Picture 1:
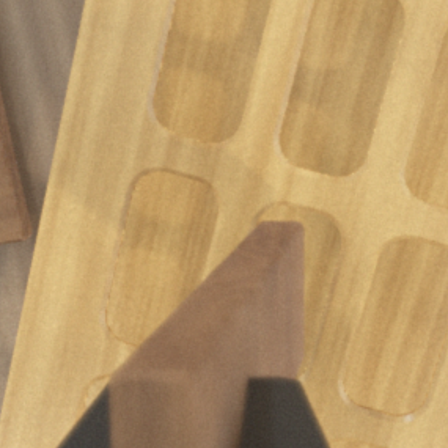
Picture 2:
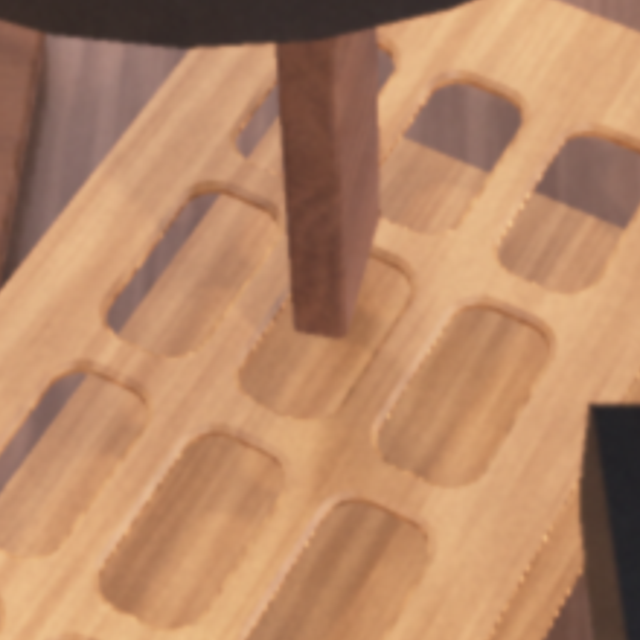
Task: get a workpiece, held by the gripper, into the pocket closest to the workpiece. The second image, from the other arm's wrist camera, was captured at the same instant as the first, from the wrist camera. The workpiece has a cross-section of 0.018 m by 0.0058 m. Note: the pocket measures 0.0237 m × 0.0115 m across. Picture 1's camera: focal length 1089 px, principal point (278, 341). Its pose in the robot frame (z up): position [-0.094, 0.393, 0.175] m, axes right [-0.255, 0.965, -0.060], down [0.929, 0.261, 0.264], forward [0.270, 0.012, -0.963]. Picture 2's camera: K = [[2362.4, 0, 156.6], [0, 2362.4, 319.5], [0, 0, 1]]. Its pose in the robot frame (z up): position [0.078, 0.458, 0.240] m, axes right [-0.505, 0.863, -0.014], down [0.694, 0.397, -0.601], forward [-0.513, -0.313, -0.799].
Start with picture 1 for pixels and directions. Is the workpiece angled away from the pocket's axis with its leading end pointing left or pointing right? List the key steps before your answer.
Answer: Leading end at (281, 292)
50 mm back along its center line: (199, 425)
If it were straight, that would be at (246, 429)
The difference has a component of 46.7 px left
At about 12.36 px/mm, that's 46.7 / 12.36 = 3.8 mm
Its tail end leans asin(3.8 / 50) = 4° that way, so its leading end points right
So: right
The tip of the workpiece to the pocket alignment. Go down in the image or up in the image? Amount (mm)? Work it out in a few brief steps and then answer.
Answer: Leading end at (281, 292), pocket at (281, 298)
Gap along the axis ≈ 6.6 mm
Pushed straight in, it lands at (284, 280)
Its miss has a component of 17.4 px up in the image
Scale that way ≈ 7.47 px/mm
Offset = 17.4 / 7.47 = 2.3 mm
So: 2.3 mm down
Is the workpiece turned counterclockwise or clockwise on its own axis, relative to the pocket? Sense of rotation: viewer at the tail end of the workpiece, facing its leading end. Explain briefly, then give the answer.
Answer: Across its leading end, its midline runs from (262, 291) to (300, 292)
Matched to the pocket, that would run from (263, 286) to (299, 297)
So it's rolled about 15° counterclockwise
So: counterclockwise
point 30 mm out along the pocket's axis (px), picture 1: (265, 362)
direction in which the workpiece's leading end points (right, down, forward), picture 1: [0.13, -0.26, 0.96]
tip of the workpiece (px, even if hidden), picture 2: (337, 272)
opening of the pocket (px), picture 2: (326, 326)
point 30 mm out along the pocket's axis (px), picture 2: (340, 142)
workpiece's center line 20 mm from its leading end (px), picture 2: (332, 145)
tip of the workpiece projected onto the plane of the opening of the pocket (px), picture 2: (334, 310)
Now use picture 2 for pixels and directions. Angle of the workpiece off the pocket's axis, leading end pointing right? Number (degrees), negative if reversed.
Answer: 4
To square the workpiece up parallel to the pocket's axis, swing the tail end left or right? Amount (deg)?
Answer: 4° right
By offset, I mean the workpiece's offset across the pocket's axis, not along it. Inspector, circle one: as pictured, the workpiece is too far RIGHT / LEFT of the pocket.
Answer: Right
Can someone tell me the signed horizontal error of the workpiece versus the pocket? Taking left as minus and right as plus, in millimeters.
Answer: +0.7 mm
